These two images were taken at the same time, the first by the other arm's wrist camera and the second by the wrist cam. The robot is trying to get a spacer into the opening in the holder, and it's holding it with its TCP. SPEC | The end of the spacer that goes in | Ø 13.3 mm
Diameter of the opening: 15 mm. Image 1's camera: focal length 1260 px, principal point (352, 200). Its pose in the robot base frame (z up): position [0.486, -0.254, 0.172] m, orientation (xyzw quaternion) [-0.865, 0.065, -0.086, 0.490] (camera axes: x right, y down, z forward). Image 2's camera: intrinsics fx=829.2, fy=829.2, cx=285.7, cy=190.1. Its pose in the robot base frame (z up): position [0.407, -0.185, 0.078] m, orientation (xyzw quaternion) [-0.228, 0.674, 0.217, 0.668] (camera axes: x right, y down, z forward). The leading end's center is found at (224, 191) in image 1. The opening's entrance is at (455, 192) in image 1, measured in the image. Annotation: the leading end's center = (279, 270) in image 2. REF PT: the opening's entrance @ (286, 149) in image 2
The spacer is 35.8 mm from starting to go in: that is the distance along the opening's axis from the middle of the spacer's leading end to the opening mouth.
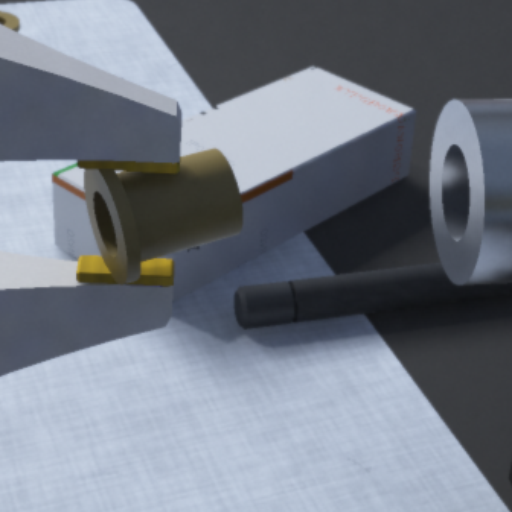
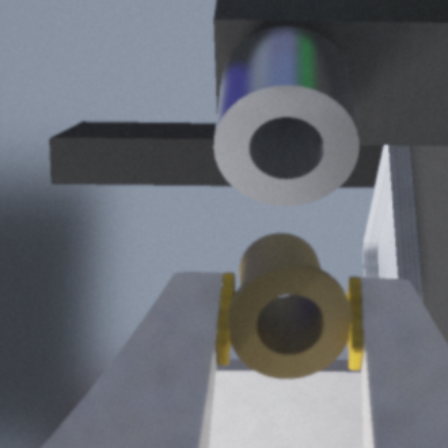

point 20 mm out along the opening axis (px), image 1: (328, 196)
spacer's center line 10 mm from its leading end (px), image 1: (161, 209)
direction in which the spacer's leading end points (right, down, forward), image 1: [0.88, -0.25, 0.40]
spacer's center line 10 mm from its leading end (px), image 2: (285, 298)
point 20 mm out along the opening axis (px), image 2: (287, 211)
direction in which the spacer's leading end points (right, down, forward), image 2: [-0.10, -0.33, 0.94]
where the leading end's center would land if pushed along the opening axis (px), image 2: (279, 148)
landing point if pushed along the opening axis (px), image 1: (456, 185)
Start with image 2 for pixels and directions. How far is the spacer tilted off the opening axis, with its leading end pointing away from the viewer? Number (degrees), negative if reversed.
17
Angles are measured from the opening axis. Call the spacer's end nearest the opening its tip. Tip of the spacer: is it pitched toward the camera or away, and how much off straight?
Away, 17°
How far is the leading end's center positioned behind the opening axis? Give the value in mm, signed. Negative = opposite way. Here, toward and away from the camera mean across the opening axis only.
-0.1
